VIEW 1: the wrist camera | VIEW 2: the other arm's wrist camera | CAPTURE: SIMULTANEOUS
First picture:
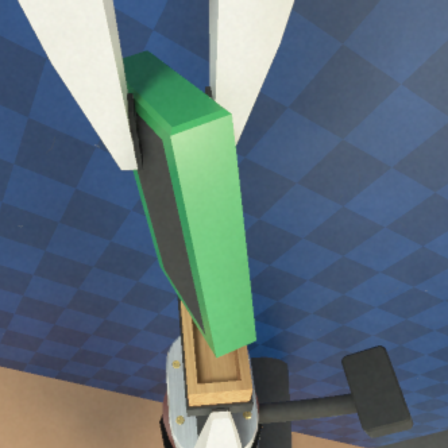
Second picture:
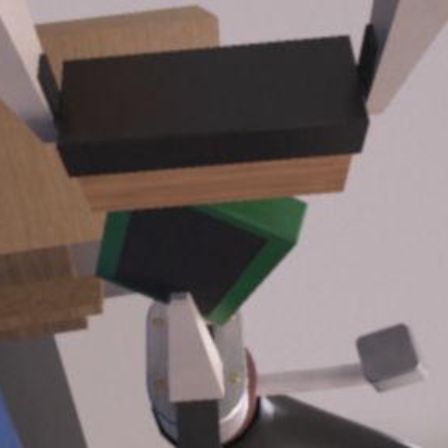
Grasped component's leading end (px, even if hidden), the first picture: [203, 301]
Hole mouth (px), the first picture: [211, 313]
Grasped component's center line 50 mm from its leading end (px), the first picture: [179, 185]
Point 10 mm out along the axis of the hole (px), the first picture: [211, 301]
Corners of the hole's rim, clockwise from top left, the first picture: [185, 254], [224, 251], [241, 380], [197, 384]
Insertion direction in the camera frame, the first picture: [0.03, 0.43, 0.90]
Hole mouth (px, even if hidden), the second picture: [214, 165]
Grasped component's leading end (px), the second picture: [216, 183]
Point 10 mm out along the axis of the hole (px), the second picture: [215, 189]
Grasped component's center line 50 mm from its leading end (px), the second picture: [180, 257]
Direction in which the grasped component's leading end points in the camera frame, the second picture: [0.26, -0.32, -0.91]
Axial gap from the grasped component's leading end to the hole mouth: 11.4 mm
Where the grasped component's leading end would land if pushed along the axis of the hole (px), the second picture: [214, 156]
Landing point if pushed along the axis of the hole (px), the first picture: [204, 315]
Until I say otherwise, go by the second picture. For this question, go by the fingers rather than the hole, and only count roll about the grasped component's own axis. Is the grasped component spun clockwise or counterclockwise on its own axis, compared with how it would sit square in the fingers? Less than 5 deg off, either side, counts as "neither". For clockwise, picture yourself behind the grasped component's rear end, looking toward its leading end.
Counterclockwise
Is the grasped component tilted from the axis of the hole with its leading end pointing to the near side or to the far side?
Near side
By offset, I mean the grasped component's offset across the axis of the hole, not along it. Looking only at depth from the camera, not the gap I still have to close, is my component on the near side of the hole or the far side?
It's on the far side.
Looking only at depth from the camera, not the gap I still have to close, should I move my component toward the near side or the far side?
Toward the near side.
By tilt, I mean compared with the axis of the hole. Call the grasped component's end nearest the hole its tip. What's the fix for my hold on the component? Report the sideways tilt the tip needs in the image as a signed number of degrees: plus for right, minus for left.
-18°
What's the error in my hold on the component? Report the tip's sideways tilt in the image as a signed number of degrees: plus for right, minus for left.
18°
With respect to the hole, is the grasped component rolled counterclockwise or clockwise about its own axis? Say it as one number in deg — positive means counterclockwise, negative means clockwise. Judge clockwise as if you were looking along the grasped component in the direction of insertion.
20
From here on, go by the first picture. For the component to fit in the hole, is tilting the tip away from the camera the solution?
Yes
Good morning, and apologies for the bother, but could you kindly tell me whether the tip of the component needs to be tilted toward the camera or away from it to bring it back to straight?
Away
